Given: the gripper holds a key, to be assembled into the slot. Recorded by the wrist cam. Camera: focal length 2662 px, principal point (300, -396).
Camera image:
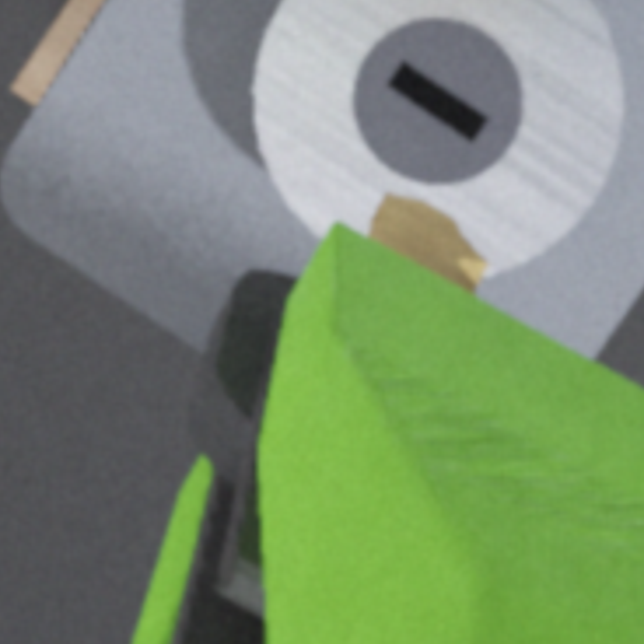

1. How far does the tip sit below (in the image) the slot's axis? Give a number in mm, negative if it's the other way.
0.6

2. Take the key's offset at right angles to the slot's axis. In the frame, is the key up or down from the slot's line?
It's down from the line in the frame.

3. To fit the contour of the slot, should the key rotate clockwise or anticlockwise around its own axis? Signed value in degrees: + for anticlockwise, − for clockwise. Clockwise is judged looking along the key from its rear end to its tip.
-5.0
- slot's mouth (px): (437, 101)
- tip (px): (430, 222)
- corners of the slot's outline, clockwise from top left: (402, 59), (489, 118), (472, 143), (385, 85)
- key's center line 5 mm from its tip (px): (429, 243)
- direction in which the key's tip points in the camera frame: [0.06, -0.07, 1.00]

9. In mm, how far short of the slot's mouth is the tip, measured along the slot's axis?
Can't tell exactly when looking along the axis: roughly 11 to 35 mm. A look from the side would help.
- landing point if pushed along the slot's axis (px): (436, 108)
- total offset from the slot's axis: 0.6 mm
